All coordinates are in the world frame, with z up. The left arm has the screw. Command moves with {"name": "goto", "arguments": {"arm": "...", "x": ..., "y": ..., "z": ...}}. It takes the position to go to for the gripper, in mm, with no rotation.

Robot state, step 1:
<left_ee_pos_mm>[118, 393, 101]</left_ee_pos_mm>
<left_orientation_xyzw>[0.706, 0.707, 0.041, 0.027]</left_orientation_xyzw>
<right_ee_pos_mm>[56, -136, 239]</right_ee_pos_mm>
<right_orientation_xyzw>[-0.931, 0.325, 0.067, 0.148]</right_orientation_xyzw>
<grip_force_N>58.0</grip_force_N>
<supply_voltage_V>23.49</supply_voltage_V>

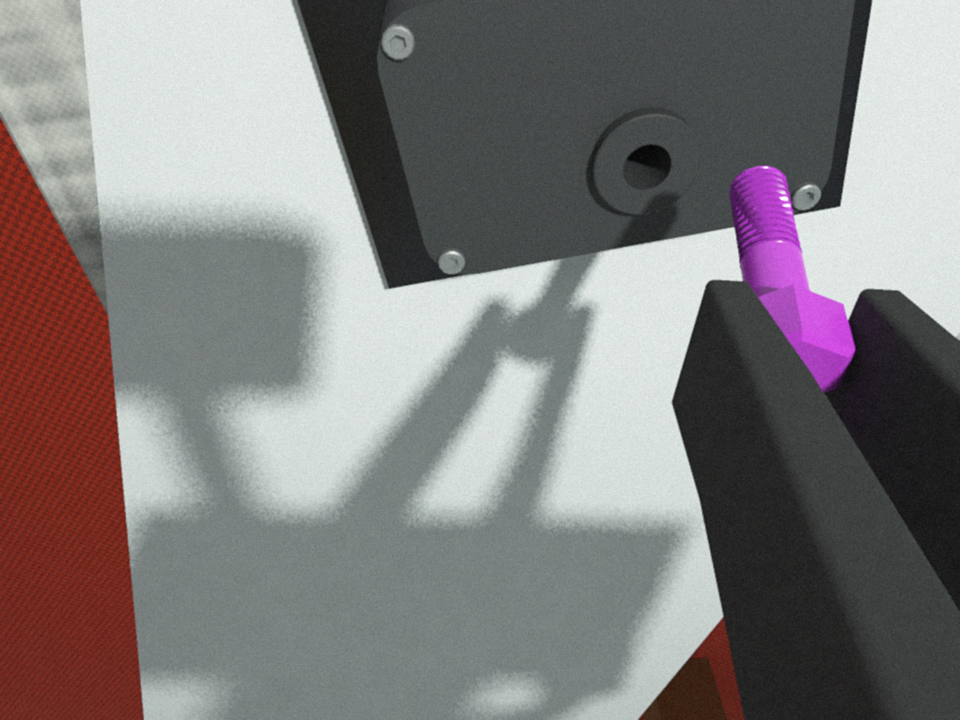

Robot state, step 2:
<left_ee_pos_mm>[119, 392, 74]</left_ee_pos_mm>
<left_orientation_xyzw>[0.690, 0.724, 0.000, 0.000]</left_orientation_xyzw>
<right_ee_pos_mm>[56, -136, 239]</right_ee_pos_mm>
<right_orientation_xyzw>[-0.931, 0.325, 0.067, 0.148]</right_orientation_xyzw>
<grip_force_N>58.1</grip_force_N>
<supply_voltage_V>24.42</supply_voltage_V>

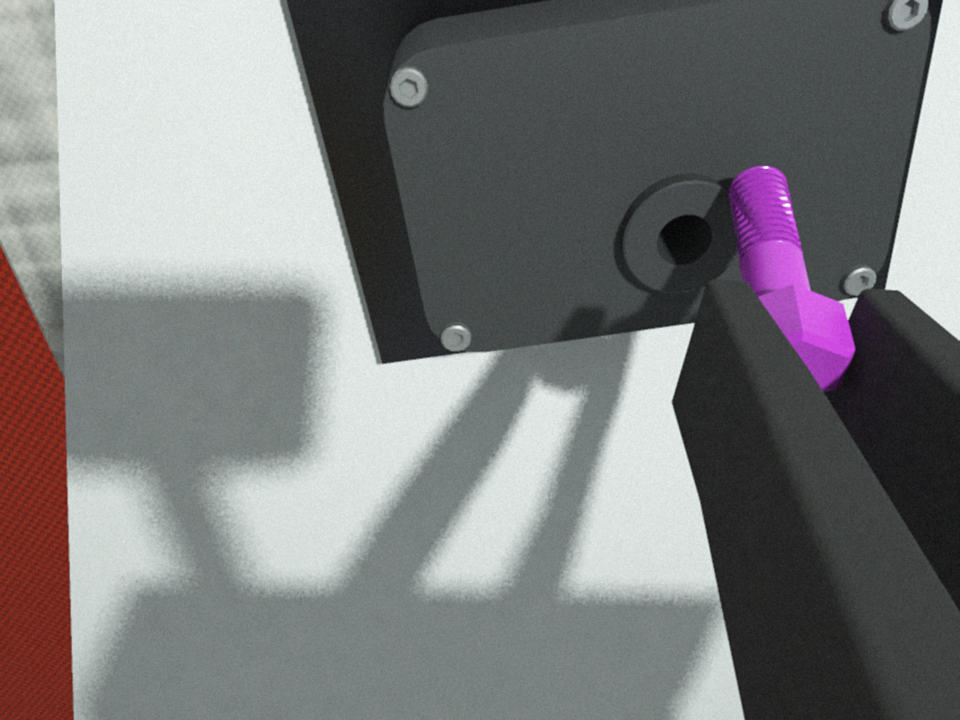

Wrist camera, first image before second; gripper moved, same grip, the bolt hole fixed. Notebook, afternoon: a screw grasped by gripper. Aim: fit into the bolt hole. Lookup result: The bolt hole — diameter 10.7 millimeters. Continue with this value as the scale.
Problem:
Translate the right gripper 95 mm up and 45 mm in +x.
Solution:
{"name": "goto", "arguments": {"arm": "right", "x": 101, "y": -136, "z": 334}}
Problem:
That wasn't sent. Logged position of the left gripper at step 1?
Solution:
[118, 393, 101]
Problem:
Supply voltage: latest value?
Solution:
24.42 V
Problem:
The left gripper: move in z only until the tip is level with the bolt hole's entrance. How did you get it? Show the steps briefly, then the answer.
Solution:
Now at [119, 392, 74]
Move by [0, 0, -3]
x: 119 + 0 = 119
y: 392 + 0 = 392
z: 74 - 3 = 71
So: {"name": "goto", "arguments": {"arm": "left", "x": 119, "y": 392, "z": 71}}
